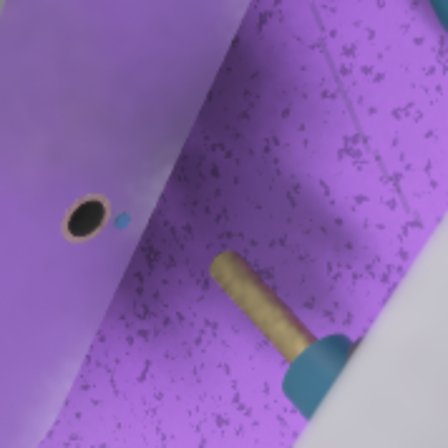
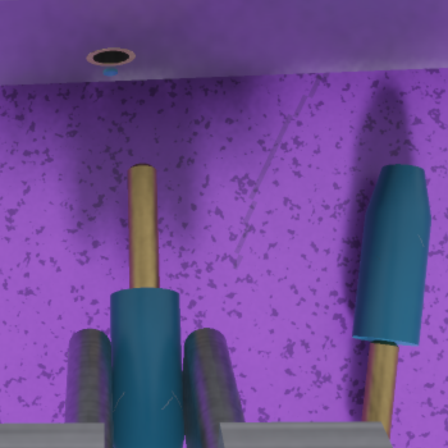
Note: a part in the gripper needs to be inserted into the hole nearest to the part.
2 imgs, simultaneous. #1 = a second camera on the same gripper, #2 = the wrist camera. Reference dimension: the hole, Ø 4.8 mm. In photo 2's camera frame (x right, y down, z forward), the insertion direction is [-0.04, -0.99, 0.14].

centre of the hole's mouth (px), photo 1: (86, 218)
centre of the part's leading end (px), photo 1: (222, 261)
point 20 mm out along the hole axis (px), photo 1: (209, 329)
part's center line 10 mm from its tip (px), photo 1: (273, 318)
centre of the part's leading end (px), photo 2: (141, 167)
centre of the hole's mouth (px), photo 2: (110, 57)
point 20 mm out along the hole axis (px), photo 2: (117, 207)
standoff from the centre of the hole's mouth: 13.3 mm
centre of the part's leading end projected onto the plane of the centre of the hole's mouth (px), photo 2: (137, 73)
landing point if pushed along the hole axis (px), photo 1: (142, 192)

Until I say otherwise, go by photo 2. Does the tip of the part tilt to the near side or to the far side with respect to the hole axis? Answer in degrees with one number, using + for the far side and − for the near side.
9

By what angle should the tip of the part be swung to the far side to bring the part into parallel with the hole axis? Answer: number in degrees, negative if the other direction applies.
-9

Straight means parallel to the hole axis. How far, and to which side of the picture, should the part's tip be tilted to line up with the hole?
2° to the left

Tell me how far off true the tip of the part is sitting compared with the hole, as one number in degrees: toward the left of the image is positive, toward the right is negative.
-2°

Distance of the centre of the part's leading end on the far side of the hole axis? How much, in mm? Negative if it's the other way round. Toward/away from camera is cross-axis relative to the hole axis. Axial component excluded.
6.8

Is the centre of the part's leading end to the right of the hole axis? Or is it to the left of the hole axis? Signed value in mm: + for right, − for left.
3.5

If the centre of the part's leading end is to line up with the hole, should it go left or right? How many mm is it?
3.5 mm left

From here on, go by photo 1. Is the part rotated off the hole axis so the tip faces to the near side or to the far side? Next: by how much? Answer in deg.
7 degrees to the far side

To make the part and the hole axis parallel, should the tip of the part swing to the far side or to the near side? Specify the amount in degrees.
7 degrees to the near side
